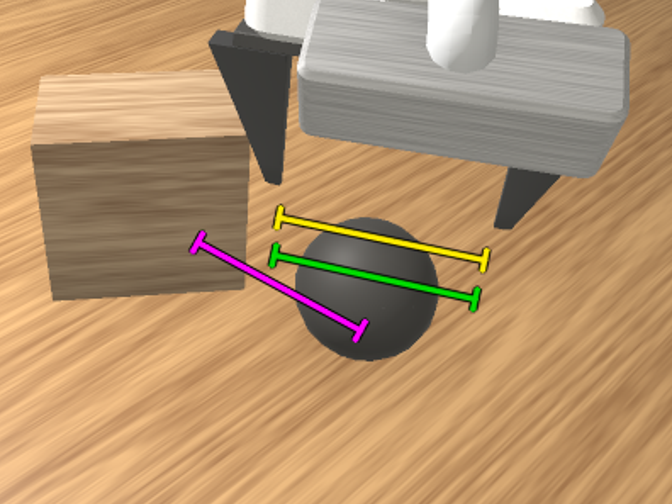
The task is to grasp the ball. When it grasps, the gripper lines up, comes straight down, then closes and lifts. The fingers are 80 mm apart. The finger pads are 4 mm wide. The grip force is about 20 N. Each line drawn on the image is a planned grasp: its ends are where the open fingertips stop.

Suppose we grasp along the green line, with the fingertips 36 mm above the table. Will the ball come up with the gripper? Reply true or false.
true
